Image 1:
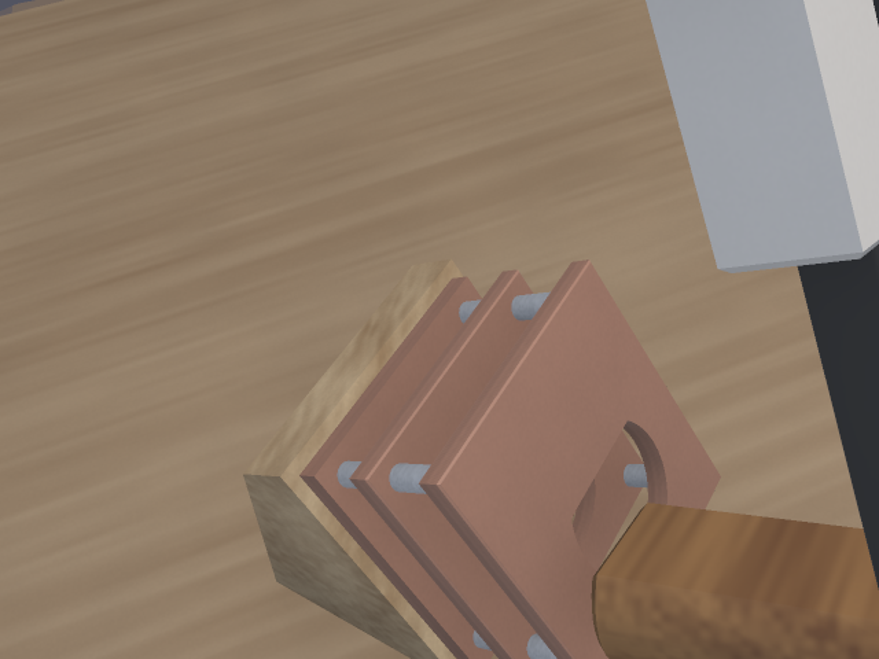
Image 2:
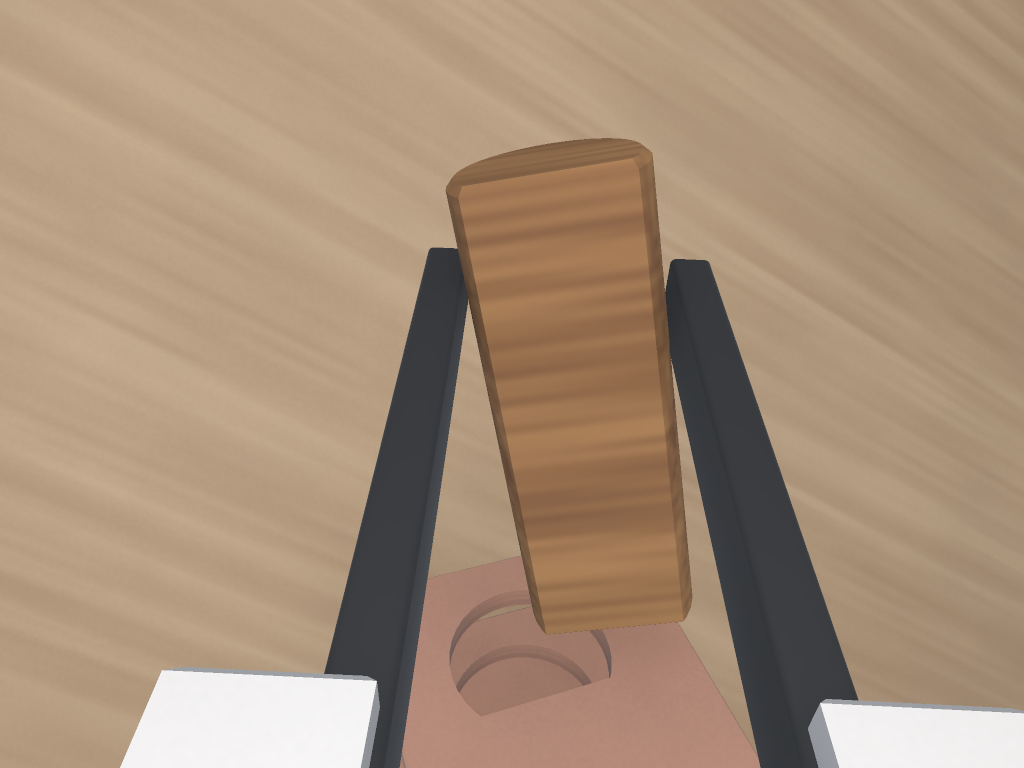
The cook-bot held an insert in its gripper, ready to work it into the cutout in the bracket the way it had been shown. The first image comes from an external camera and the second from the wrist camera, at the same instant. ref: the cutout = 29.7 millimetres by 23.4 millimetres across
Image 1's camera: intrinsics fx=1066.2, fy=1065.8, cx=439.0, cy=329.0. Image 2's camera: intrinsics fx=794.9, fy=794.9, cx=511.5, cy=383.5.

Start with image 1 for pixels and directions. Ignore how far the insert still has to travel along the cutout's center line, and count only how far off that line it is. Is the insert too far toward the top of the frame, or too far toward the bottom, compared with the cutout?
Too far toward the bottom
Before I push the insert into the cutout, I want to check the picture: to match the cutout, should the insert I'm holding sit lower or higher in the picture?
higher
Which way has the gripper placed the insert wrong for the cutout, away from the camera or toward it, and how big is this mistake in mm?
Toward the camera, 8 mm.
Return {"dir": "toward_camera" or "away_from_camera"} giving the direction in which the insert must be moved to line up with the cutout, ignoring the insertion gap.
{"dir": "away_from_camera"}
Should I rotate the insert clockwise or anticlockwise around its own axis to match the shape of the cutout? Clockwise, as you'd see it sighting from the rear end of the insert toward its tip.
Anticlockwise
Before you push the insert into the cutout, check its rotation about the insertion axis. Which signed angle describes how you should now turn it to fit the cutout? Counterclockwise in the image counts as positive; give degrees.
+21°
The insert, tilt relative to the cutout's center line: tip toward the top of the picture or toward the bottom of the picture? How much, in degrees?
Up, 2 deg
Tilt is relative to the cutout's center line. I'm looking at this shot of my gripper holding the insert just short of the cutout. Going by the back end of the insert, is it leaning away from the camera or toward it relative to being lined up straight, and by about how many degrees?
Away from the camera, 16°
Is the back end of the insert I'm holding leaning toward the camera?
No.
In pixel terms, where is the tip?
[622, 576]
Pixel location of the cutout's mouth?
[621, 498]
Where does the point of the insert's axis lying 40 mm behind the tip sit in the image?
[863, 615]
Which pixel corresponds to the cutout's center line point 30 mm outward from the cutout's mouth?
[765, 508]
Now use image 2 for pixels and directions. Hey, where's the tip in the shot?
[611, 600]
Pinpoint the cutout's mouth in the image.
[530, 655]
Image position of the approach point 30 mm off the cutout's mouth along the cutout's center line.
[539, 545]
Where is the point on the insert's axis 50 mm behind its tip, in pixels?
[575, 356]
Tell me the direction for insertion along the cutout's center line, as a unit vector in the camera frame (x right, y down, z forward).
[-0.04, 0.80, 0.61]
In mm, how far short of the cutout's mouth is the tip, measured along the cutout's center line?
8 mm
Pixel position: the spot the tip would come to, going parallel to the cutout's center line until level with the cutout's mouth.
[607, 625]
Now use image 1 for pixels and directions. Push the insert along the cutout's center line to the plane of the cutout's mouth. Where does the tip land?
[588, 572]
